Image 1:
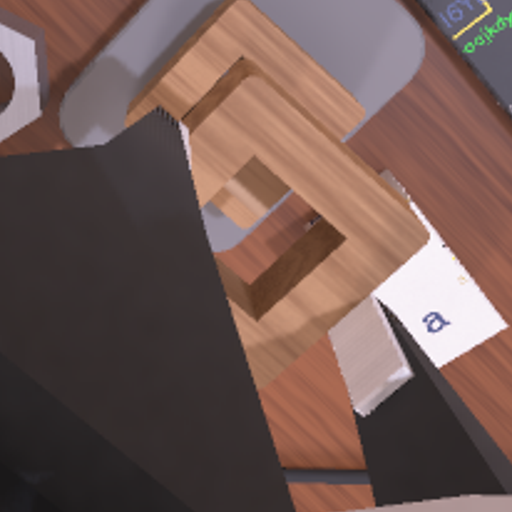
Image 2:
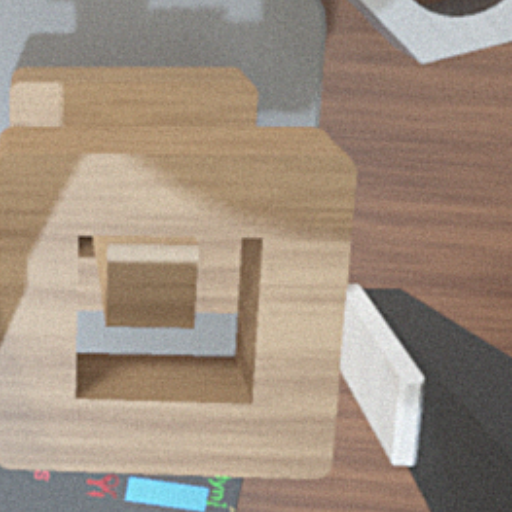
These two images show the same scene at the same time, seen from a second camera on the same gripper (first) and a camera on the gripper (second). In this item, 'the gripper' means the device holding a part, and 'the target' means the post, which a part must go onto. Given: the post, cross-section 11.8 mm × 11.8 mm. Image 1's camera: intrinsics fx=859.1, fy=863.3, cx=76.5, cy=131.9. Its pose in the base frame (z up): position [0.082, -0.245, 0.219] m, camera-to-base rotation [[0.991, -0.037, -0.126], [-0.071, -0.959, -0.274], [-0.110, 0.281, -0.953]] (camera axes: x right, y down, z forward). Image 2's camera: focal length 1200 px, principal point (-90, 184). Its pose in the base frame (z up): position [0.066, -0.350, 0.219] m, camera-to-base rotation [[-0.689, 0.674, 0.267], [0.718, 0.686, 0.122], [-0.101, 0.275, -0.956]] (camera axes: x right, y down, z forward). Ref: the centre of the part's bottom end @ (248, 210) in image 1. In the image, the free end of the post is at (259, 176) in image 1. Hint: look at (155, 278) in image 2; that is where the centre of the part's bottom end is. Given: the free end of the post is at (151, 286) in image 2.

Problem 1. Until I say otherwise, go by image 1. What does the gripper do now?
Shift the part 3.3 mm right. Then guide it straight on.
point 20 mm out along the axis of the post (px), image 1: (270, 217)
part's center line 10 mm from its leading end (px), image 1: (253, 232)
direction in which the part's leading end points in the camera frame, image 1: [0.10, -0.28, 0.95]
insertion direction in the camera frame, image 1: [0.11, -0.28, 0.95]
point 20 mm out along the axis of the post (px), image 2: (167, 347)
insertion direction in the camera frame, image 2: [0.10, -0.28, 0.96]
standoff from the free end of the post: 8.4 mm
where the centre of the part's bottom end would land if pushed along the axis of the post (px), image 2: (149, 256)
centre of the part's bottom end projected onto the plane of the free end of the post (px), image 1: (244, 193)
